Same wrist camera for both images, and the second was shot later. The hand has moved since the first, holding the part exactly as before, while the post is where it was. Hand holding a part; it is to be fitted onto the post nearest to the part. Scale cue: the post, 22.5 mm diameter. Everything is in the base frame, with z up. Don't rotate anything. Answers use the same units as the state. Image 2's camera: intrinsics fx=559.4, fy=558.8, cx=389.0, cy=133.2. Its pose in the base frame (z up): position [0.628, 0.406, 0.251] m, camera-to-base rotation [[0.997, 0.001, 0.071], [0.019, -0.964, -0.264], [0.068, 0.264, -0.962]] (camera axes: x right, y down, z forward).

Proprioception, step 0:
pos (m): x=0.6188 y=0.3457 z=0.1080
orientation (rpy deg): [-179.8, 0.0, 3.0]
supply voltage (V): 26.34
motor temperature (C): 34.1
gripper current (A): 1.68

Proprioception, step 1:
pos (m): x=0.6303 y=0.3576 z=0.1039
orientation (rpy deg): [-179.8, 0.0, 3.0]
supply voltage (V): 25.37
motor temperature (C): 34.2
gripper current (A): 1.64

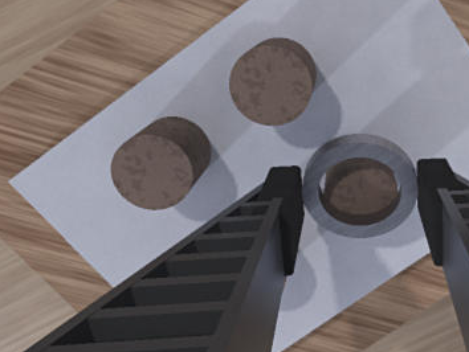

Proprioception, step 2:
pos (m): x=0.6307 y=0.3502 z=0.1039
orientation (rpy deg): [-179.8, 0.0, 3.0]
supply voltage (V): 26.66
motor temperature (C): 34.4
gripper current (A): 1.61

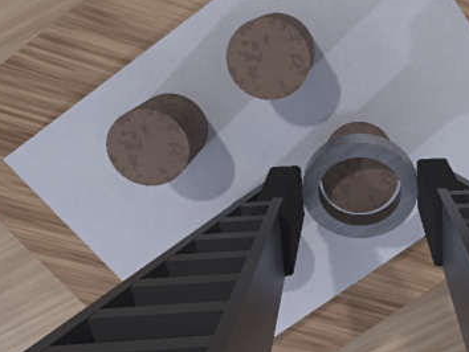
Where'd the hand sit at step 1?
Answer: x=0.6303 y=0.3576 z=0.1039

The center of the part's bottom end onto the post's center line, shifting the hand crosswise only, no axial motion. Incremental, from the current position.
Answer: x=0.0000 y=0.0000 z=0.0000

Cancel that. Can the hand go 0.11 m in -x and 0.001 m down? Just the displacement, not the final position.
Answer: x=-0.1100 y=0.0000 z=-0.0010
